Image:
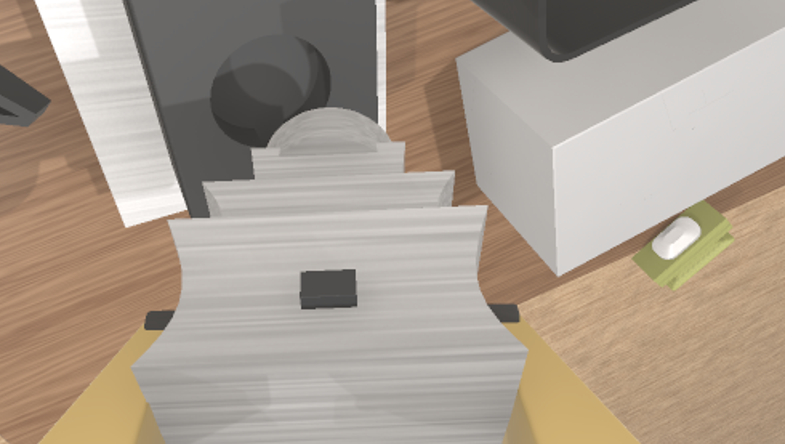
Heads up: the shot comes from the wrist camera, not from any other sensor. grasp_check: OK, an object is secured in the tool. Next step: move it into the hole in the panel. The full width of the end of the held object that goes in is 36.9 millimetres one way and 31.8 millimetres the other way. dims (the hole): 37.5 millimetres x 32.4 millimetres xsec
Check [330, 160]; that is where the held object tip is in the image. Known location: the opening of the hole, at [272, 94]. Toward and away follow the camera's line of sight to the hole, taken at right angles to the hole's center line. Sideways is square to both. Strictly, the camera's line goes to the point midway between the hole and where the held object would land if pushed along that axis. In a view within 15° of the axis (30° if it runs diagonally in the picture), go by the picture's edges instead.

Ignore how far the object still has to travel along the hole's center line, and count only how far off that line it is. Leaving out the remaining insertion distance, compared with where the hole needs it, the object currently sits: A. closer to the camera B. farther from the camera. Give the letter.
B
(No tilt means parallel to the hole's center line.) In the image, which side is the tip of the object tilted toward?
Right
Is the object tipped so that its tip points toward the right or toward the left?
Its tip points toward the right.
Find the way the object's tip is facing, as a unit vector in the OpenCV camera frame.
[-0.03, -0.69, 0.72]
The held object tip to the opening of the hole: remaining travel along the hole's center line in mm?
22.8 mm
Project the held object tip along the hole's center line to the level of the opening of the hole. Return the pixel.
[299, 112]
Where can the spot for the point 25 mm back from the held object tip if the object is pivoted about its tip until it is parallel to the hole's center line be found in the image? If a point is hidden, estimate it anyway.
[372, 224]
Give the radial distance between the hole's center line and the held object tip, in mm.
10.0
